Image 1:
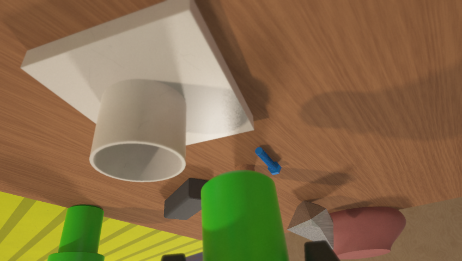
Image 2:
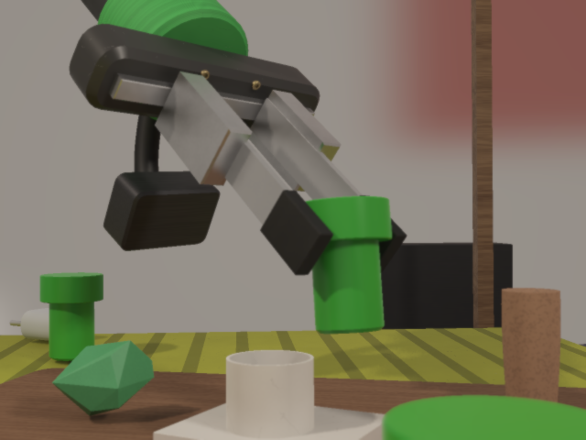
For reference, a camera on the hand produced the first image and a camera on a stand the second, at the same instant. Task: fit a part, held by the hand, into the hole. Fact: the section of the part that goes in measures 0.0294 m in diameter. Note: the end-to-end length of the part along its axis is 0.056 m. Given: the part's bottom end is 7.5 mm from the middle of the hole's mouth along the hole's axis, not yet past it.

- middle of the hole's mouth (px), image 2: [269, 357]
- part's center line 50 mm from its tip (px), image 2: [342, 215]

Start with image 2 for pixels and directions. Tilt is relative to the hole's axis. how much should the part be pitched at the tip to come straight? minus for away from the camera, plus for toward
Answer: -5°

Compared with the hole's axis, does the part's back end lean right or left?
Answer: left
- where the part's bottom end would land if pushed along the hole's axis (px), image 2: [350, 349]

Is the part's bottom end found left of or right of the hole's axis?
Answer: right

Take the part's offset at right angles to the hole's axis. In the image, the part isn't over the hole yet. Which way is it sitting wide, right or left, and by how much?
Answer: Right, 33.2 mm
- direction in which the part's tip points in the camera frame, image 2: [0.06, 0.99, -0.10]
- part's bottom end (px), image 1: [237, 186]
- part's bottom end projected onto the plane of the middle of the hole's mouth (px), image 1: [236, 169]
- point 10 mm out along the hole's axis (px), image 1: [136, 189]
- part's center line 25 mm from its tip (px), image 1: [244, 250]
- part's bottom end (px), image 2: [349, 331]
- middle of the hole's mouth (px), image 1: [139, 164]

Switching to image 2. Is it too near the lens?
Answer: No

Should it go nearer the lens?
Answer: Yes

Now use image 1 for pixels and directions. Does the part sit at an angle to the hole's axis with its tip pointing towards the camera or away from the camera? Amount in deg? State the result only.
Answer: away, 6 degrees

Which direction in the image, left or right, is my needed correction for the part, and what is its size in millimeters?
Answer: Left, 38.4 mm
